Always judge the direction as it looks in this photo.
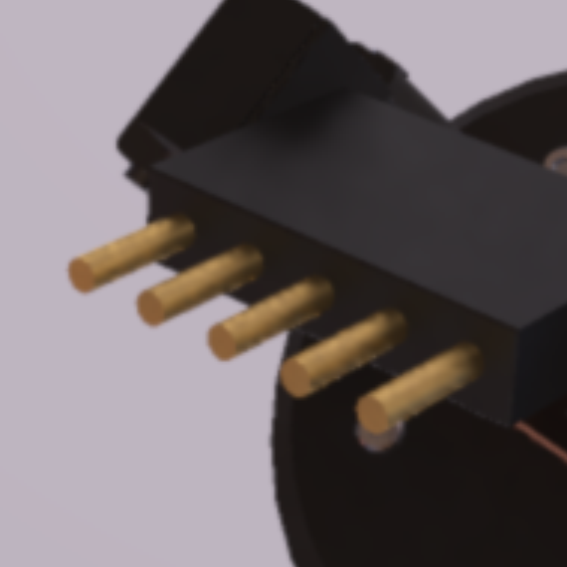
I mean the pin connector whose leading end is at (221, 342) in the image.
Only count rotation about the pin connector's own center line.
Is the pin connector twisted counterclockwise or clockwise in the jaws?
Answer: Counterclockwise
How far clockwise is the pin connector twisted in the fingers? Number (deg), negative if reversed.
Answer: -10
